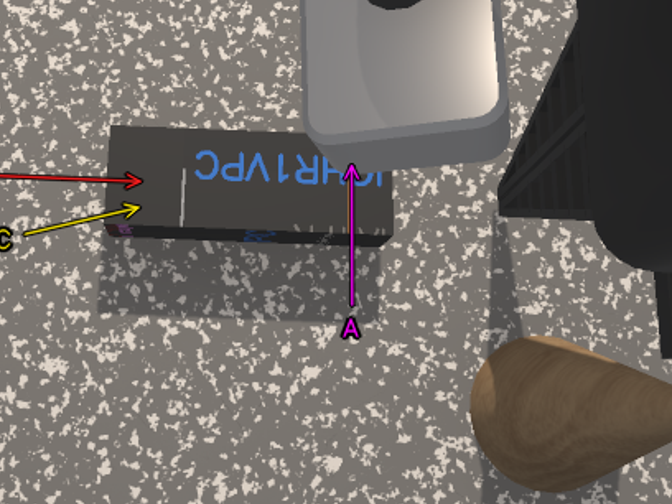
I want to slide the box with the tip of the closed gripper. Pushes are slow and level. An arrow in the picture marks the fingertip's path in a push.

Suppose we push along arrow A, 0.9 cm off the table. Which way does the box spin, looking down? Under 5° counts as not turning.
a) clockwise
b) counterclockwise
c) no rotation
b
